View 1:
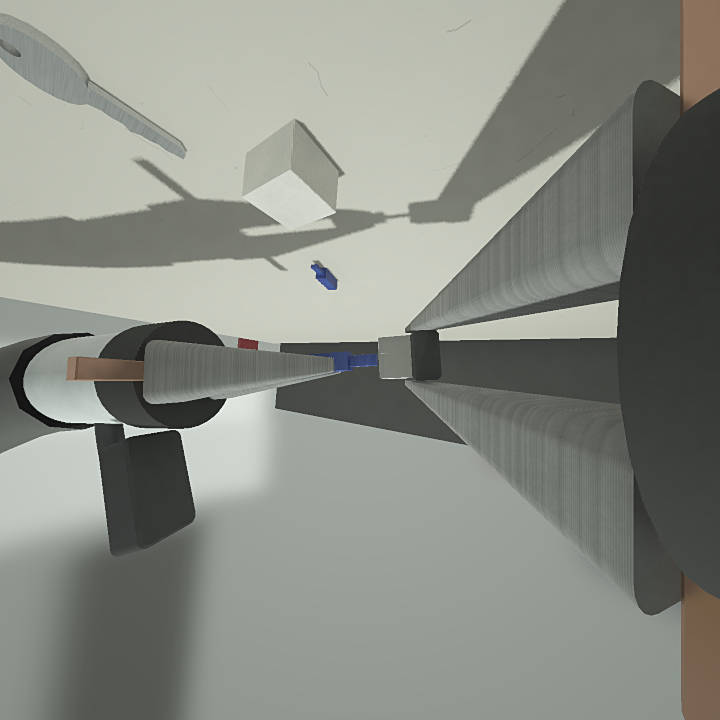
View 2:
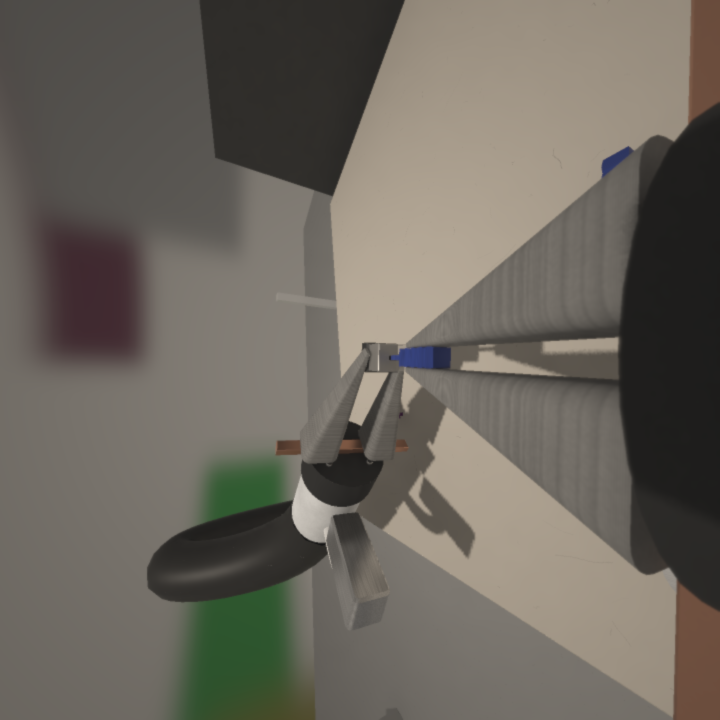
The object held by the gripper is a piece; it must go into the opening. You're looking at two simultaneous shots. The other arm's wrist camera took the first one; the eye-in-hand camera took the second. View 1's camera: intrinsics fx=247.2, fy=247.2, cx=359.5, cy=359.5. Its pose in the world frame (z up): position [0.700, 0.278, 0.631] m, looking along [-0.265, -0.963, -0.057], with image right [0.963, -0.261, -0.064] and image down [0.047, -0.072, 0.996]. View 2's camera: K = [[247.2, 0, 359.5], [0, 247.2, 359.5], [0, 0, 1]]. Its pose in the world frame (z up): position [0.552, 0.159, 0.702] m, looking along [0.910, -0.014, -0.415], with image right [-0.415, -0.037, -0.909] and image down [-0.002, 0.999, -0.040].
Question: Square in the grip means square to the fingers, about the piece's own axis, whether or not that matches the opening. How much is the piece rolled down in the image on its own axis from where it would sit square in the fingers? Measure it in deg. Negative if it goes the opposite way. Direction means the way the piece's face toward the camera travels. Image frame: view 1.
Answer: 0.0
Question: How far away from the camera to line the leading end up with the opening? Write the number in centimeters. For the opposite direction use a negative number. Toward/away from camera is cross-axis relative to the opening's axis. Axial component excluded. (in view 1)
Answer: 0.00
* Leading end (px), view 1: (377, 359)
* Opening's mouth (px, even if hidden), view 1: (381, 359)
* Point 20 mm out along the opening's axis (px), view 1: (343, 361)
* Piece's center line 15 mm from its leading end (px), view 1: (348, 361)
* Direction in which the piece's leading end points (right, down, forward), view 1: [0.97, -0.06, -0.25]
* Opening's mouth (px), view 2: (393, 357)
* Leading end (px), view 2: (395, 357)
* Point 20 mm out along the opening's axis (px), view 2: (410, 357)
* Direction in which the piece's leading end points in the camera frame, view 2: [-0.31, -0.01, 0.95]
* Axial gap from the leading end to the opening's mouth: 0.22 cm
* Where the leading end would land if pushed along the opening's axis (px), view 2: (393, 357)
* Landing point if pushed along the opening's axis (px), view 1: (381, 359)
